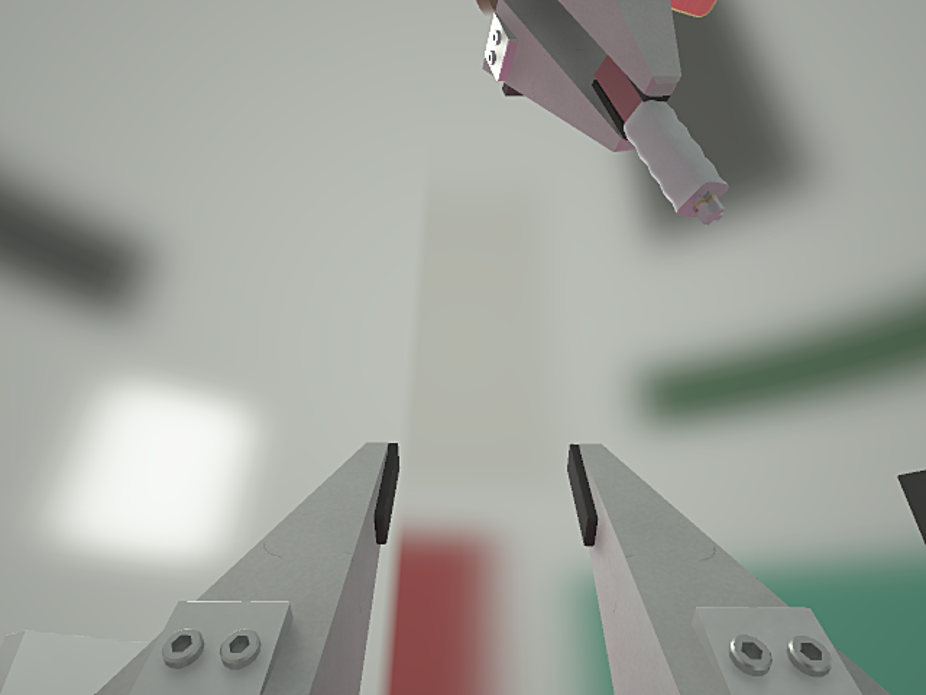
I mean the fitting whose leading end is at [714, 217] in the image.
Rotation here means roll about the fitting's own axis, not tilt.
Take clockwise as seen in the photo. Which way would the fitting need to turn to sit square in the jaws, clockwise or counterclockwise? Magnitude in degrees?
16.3 degrees counterclockwise
